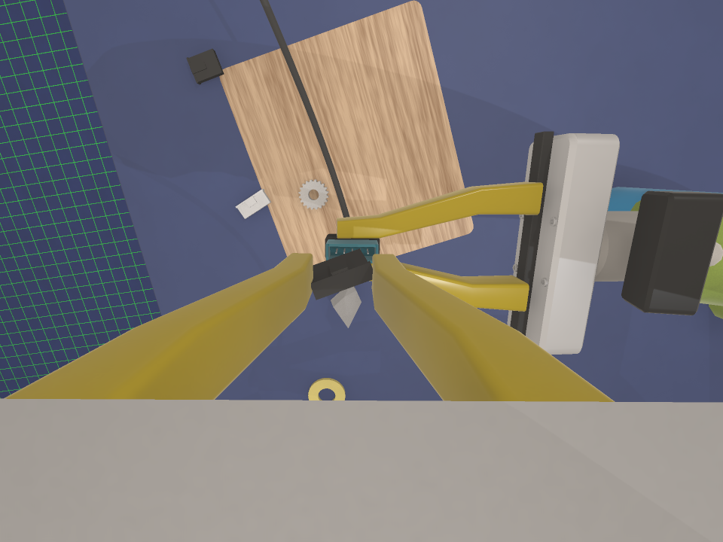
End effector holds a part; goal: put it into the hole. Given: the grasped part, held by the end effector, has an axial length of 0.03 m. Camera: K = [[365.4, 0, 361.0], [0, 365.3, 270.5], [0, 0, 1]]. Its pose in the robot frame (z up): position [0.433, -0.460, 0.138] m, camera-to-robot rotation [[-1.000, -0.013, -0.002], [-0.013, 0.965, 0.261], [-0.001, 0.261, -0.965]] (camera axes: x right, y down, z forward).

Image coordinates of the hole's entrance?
[352, 253]

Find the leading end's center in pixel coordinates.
[338, 263]

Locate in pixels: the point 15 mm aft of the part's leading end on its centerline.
[340, 271]

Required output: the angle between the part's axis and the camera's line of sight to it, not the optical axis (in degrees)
14.3

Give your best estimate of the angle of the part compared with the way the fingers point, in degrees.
6.7

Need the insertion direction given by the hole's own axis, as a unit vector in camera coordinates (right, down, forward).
[-0.01, -0.26, 0.97]

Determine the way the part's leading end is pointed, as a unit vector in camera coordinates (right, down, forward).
[-0.13, -0.26, 0.96]

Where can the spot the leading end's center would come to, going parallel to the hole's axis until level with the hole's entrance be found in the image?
[339, 255]

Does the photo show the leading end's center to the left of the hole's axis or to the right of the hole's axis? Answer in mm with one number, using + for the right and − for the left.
-6

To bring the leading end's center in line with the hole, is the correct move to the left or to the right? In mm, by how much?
6 mm right

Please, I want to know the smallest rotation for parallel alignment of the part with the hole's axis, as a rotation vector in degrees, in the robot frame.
[0, 7, 0]

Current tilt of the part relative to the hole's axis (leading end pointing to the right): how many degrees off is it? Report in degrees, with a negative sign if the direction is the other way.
-6.7

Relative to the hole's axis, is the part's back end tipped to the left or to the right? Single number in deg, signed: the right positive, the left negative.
6.7

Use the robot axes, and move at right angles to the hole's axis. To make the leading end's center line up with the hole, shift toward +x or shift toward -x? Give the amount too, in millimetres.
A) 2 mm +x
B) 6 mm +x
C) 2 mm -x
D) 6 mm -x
D

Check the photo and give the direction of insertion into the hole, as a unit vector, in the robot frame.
[0.01, 0.00, -1.00]

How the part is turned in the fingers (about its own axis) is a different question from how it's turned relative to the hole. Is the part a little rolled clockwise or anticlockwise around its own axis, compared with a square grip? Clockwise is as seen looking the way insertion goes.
anticlockwise

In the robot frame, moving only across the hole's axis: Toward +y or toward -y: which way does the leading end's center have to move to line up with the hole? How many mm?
1 mm -y

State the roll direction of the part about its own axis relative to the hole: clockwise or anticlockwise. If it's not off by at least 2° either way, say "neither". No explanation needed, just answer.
anticlockwise

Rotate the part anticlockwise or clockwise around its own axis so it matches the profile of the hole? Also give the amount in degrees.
19.4° clockwise

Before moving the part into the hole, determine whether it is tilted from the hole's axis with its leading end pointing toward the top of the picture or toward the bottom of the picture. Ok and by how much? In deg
0.0°
